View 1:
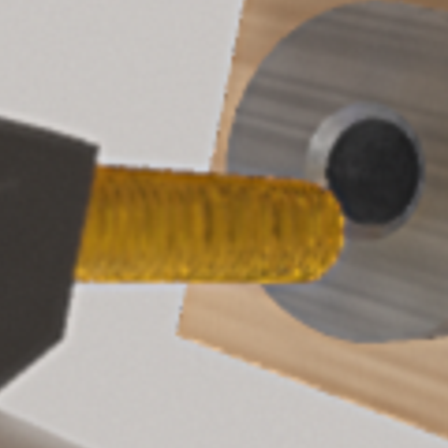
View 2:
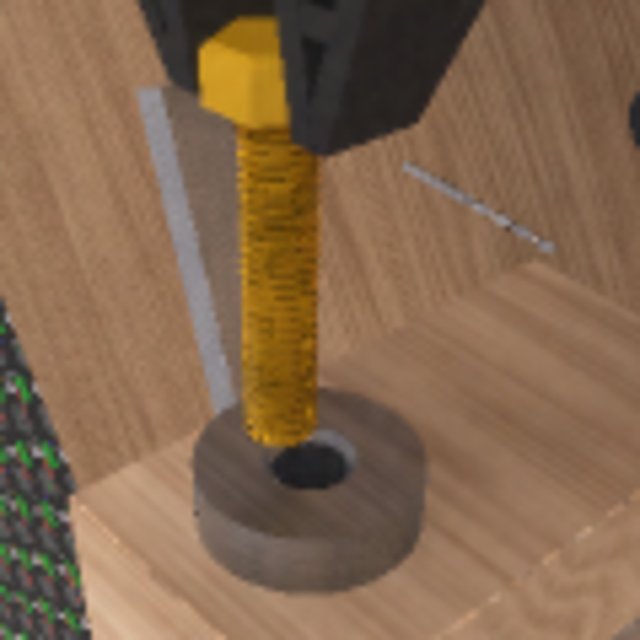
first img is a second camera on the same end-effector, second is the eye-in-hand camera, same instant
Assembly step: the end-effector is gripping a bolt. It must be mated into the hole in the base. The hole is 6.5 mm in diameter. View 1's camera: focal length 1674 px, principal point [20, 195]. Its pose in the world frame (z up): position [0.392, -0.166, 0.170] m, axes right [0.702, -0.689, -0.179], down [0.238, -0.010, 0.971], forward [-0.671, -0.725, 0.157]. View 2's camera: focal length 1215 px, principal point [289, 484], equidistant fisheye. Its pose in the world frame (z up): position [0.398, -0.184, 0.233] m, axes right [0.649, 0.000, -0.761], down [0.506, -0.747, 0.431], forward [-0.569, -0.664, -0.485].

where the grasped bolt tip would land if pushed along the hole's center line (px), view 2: [280, 477]

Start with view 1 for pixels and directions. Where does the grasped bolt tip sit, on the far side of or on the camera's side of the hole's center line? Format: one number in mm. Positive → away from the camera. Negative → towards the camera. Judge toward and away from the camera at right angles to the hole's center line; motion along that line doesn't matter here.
1
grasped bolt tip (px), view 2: [280, 426]
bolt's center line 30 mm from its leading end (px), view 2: [279, 74]
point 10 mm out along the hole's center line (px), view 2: [311, 363]
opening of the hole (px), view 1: [363, 172]
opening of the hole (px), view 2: [309, 458]
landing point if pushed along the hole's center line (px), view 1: [355, 230]
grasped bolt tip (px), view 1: [303, 231]

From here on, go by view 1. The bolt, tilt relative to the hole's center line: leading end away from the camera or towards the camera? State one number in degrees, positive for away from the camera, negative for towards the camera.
-1

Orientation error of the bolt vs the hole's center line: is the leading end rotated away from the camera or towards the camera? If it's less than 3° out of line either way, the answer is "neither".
neither
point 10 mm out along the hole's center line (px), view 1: [264, 168]

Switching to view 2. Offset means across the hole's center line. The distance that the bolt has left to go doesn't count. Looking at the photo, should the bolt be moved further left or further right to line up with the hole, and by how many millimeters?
Further right, 2 mm

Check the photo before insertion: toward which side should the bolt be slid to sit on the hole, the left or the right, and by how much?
The right, 2 mm
